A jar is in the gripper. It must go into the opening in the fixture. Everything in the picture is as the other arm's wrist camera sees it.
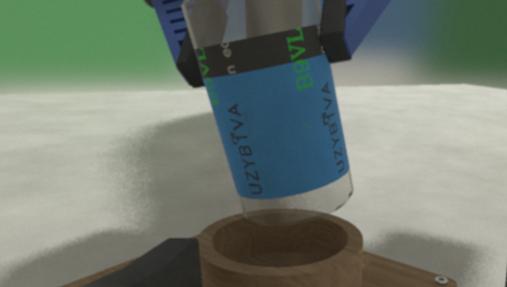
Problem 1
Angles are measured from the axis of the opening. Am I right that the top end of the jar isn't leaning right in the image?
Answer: Yes
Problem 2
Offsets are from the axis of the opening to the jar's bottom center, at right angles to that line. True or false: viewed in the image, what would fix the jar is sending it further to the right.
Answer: False
